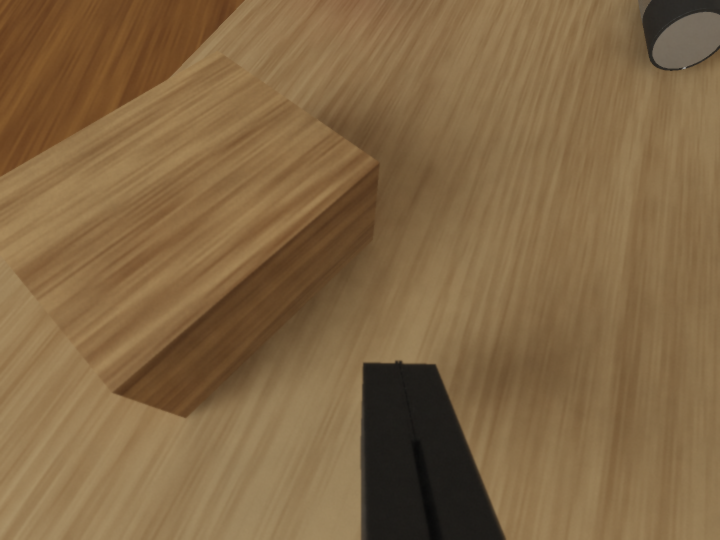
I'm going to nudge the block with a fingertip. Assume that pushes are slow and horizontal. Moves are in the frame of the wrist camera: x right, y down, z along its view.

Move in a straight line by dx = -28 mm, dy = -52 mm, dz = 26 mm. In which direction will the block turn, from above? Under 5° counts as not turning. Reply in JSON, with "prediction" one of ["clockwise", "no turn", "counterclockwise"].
{"prediction": "counterclockwise"}

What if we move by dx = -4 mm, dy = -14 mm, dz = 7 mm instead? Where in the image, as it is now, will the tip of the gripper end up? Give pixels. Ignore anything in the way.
(377, 335)

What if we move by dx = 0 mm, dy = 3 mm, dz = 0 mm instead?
(396, 411)

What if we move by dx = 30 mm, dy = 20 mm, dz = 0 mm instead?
(523, 487)
